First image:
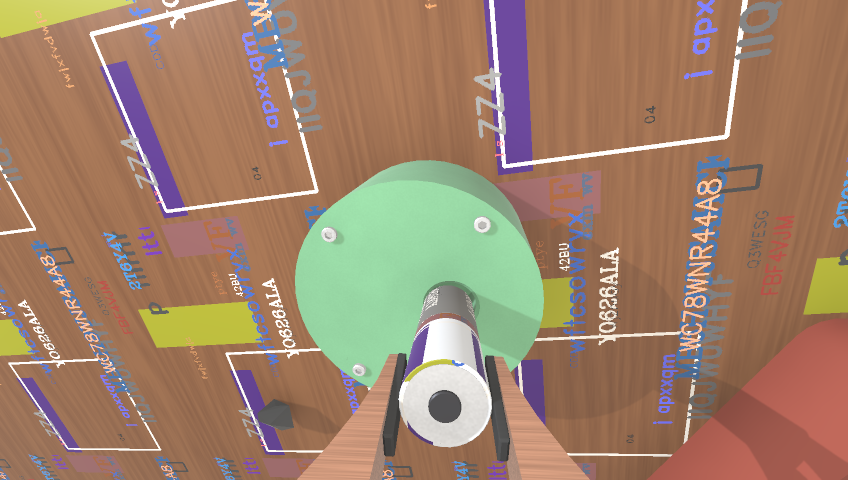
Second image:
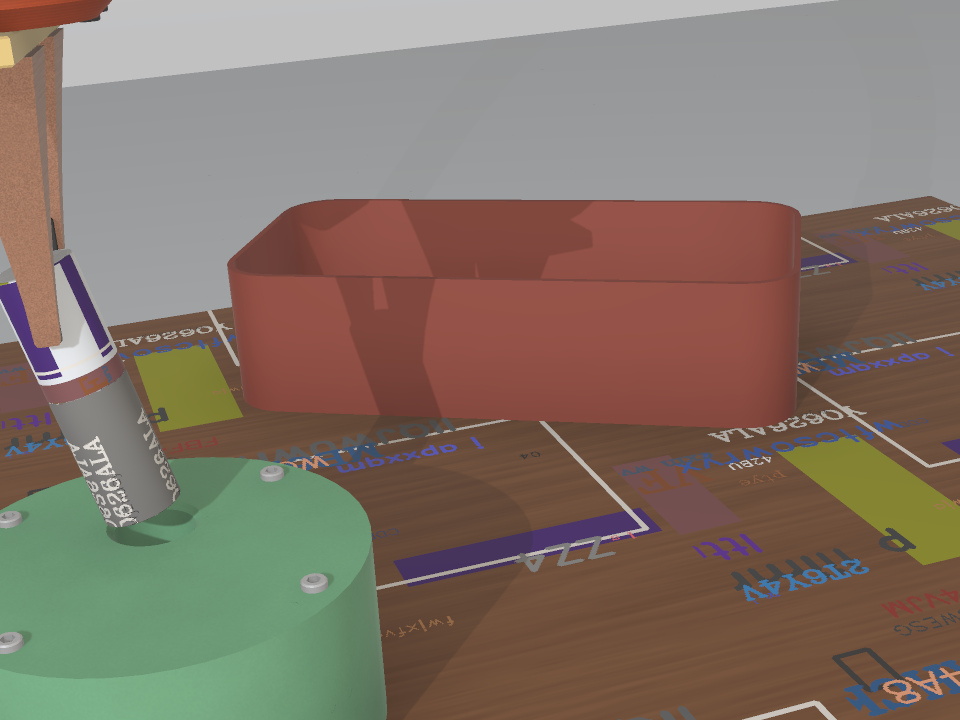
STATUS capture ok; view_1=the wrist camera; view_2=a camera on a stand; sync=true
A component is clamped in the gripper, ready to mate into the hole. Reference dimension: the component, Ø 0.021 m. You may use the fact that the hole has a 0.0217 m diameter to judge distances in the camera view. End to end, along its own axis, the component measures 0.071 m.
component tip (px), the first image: [447, 309]
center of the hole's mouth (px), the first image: [451, 306]
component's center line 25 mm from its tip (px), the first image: [447, 331]
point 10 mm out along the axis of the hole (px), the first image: [449, 319]
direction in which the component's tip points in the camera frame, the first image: [0.08, -0.11, 0.99]
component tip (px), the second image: [143, 506]
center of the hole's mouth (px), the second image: [154, 523]
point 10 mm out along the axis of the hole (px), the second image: [149, 489]
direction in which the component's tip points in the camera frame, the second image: [0.31, 0.88, 0.35]
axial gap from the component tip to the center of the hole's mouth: 5.8 mm
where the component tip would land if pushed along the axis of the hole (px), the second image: [146, 525]
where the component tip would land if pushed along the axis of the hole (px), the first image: [448, 302]
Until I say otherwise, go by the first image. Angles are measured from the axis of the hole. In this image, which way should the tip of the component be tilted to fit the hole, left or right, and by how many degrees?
Right, 2 degrees
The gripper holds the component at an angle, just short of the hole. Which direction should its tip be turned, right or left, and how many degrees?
Right, 2 degrees
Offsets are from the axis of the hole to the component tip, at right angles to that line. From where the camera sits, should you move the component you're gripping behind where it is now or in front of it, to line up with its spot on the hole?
Behind
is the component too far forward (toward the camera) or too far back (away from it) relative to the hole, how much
too far forward, 1.9 mm
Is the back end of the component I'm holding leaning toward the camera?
Yes.
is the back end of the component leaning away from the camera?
no
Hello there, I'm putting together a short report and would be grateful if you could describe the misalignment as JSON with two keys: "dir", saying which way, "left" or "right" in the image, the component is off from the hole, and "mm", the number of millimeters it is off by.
{"dir": "left", "mm": 1.2}
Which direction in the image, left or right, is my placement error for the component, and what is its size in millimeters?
Left, 1.2 mm
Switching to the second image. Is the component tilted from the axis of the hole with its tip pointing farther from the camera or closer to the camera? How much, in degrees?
4° closer
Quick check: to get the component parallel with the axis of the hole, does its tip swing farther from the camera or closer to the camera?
farther
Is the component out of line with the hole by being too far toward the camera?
Yes
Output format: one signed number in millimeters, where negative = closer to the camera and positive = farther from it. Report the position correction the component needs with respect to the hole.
0.8
